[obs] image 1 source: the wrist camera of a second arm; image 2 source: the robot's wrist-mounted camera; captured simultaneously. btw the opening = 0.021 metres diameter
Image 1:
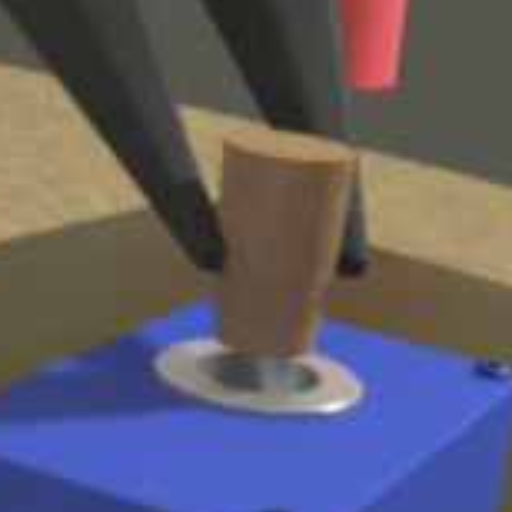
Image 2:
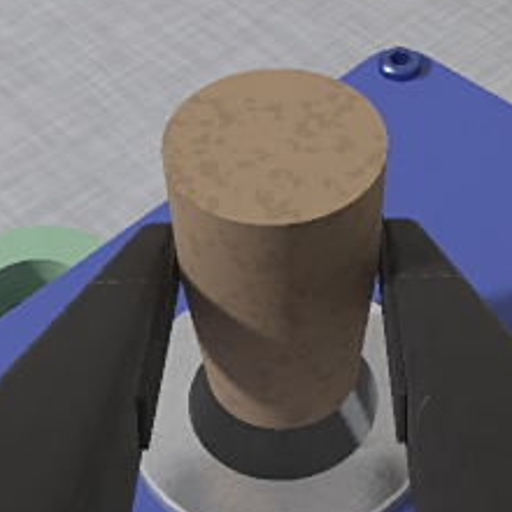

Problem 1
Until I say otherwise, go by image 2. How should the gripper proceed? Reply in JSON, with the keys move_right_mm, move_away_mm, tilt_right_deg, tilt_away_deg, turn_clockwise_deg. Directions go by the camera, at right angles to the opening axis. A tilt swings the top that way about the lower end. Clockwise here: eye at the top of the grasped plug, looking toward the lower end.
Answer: {"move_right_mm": -0.1, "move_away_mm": -0.3, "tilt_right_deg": 0, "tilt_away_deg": 0, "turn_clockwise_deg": 0}
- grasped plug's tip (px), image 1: (263, 342)
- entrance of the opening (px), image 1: (259, 371)
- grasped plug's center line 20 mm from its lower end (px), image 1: (279, 224)
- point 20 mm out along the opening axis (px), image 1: (275, 255)
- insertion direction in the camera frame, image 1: [-0.10, 0.89, 0.43]
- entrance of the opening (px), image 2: (283, 397)
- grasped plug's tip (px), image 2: (283, 364)
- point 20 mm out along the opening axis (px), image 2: (278, 276)
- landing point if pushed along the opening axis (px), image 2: (284, 394)
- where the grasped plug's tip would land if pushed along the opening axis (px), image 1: (259, 372)
